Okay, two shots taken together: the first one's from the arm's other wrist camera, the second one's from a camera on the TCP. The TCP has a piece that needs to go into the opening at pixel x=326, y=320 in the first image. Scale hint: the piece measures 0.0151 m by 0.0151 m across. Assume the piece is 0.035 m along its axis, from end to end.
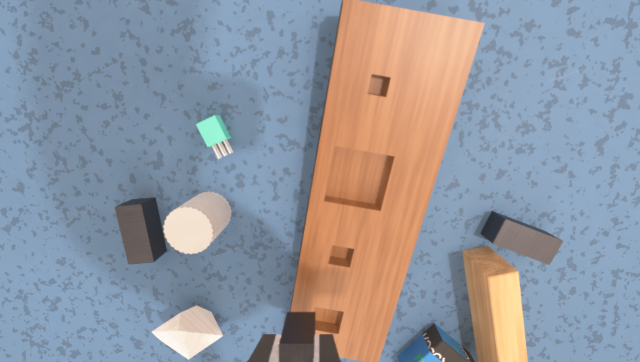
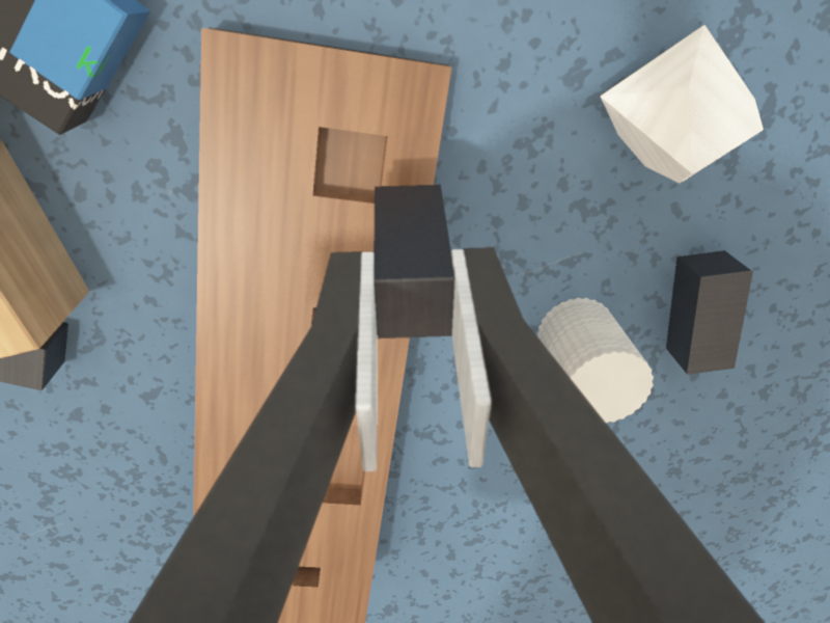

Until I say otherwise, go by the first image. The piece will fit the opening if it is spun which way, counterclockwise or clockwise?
clockwise

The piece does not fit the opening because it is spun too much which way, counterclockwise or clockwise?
counterclockwise

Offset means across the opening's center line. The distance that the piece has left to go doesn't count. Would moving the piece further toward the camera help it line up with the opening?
No

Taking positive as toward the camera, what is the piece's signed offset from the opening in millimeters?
+8.3 mm

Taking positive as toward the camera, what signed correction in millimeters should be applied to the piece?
-8.3 mm

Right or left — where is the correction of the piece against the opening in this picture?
Right

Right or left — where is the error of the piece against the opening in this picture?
Left

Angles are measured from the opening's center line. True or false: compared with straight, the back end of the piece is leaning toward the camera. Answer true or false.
true

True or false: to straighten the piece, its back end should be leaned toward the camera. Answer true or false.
false
